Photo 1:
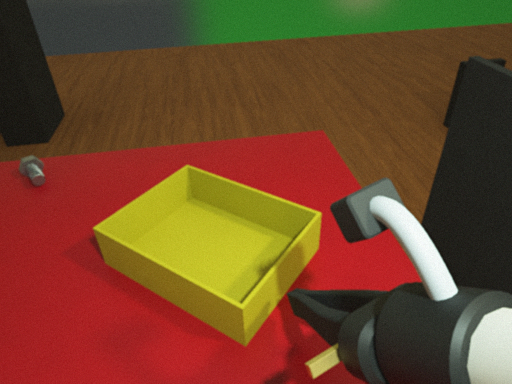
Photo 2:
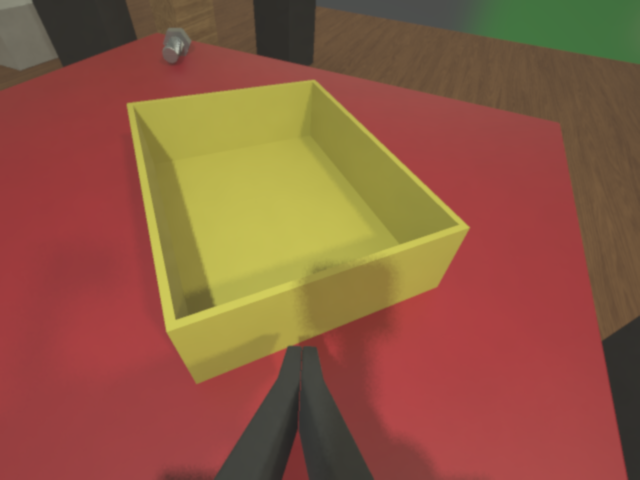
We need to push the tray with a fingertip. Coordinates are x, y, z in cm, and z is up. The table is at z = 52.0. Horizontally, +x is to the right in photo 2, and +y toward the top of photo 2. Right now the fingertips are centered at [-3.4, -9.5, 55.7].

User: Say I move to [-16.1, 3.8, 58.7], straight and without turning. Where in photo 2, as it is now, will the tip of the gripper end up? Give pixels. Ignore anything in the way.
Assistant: [107, 134]

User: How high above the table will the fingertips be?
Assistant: 6.7 cm

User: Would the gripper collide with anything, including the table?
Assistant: Yes
